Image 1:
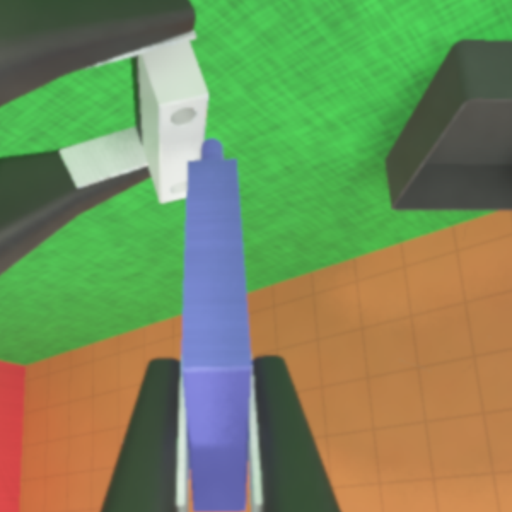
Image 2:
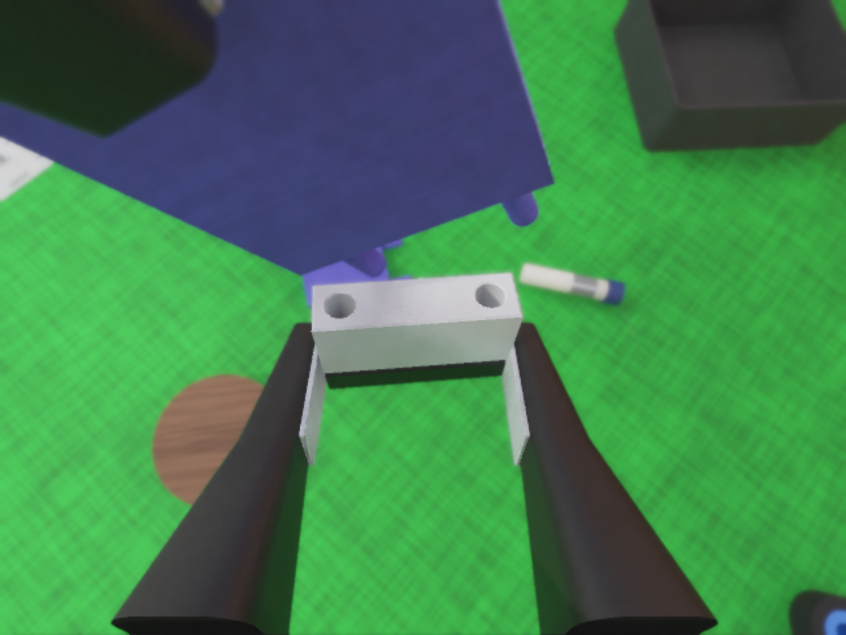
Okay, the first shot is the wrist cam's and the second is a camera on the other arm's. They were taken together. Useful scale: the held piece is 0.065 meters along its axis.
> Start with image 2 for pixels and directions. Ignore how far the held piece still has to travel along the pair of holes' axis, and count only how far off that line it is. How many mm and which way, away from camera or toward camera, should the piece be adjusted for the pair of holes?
5.2 mm toward the camera.
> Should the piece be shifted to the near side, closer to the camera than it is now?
Yes
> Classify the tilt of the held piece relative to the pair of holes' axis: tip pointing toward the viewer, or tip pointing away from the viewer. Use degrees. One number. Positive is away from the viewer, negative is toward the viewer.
22.9
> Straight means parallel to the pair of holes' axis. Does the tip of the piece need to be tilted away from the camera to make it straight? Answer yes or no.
no
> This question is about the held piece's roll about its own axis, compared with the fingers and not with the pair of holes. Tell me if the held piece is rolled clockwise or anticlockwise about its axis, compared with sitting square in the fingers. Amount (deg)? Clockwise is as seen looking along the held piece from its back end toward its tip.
0.0 degrees
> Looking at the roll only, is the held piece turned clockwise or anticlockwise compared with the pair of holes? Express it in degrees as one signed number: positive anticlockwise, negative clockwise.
0.9
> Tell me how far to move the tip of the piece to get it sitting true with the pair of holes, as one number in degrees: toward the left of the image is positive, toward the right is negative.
22.9°
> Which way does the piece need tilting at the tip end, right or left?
Left
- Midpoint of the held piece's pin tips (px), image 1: (212, 201)
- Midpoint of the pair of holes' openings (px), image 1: (181, 156)
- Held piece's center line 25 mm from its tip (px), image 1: (214, 275)
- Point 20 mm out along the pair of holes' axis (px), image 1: (209, 237)
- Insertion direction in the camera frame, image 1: [-0.30, -0.92, 0.25]
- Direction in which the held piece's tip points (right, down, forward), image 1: [-0.01, -0.73, 0.68]
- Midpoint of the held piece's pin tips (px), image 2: (446, 241)
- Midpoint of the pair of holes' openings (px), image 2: (416, 299)
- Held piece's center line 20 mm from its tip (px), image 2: (391, 186)
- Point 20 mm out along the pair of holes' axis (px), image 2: (418, 214)
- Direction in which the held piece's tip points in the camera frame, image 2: [0.40, 0.19, 0.90]
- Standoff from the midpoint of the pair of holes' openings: 9.4 mm
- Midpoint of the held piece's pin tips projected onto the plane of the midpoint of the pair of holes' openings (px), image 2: (442, 277)
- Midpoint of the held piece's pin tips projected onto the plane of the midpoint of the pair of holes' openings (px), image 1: (200, 165)
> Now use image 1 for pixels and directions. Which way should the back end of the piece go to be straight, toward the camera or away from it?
Away from the camera, by 30.3°.
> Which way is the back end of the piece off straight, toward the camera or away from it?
Toward the camera, by 30.3°.
